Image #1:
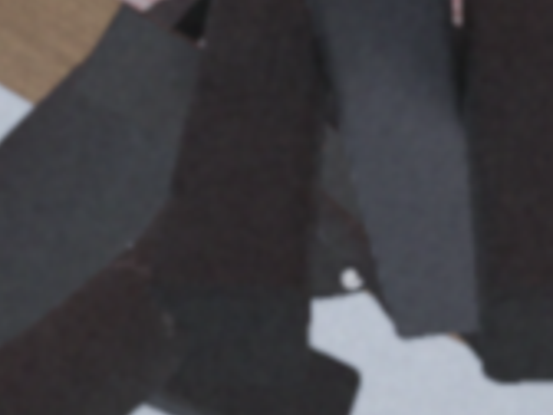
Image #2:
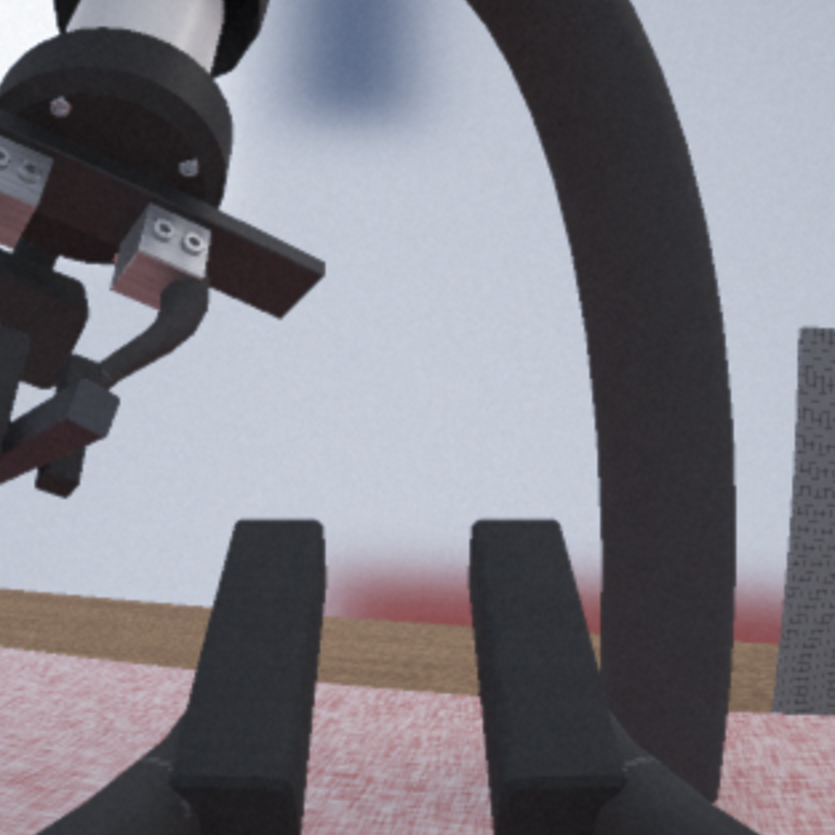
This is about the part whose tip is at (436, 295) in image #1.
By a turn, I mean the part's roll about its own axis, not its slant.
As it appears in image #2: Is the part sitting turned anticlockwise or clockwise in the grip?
clockwise

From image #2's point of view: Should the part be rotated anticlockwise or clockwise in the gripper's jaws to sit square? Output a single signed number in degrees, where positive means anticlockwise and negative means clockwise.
6

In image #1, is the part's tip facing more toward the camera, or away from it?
away
